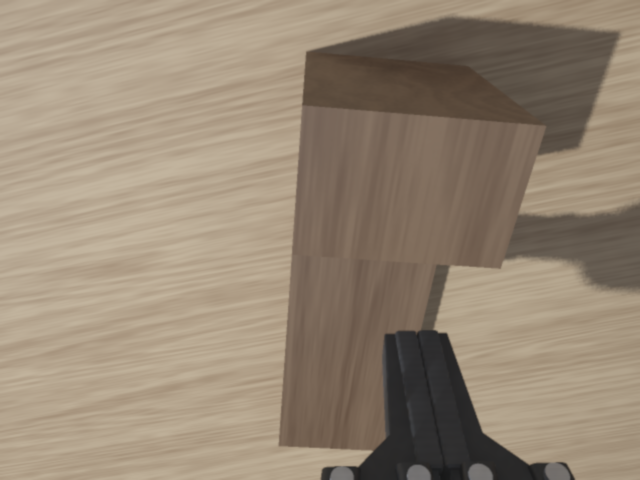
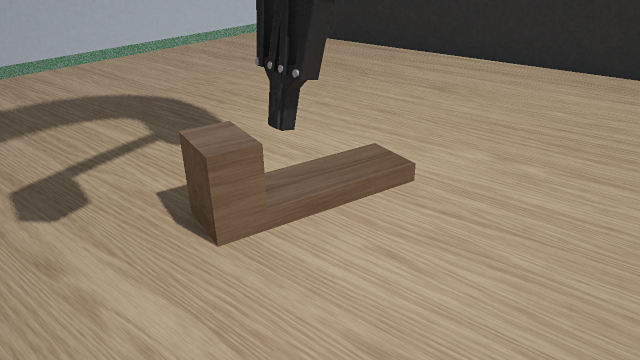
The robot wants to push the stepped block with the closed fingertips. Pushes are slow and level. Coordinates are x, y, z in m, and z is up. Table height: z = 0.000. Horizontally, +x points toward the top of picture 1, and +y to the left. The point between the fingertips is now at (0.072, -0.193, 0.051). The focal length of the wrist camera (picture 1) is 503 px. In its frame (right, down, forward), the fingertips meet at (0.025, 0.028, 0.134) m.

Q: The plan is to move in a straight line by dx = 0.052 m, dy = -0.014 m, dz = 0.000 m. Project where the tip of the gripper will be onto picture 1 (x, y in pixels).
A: (502, 160)

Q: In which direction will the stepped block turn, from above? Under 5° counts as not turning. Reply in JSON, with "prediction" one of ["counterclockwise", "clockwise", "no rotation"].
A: {"prediction": "counterclockwise"}

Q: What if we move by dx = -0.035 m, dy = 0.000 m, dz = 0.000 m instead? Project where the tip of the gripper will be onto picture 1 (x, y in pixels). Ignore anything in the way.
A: (402, 435)

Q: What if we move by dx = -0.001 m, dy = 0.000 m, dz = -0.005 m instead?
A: (410, 336)

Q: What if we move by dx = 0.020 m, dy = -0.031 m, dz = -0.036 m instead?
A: (500, 217)

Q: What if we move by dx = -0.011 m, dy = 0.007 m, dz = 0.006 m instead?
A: (388, 394)

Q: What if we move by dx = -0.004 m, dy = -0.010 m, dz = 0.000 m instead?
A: (449, 356)

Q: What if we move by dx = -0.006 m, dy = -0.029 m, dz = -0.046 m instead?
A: (472, 269)

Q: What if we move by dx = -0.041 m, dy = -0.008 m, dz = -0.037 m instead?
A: (407, 360)
